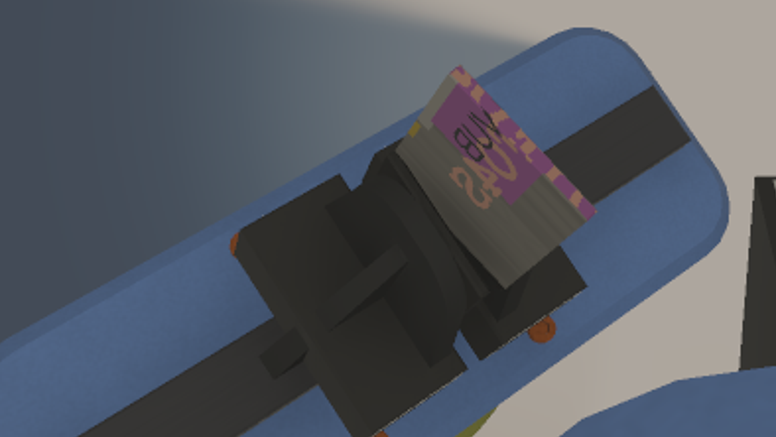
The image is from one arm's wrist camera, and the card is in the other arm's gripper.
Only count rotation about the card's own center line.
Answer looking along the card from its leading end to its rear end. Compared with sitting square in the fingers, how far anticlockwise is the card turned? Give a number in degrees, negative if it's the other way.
+10
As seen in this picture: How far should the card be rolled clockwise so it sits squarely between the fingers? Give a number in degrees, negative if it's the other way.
+10
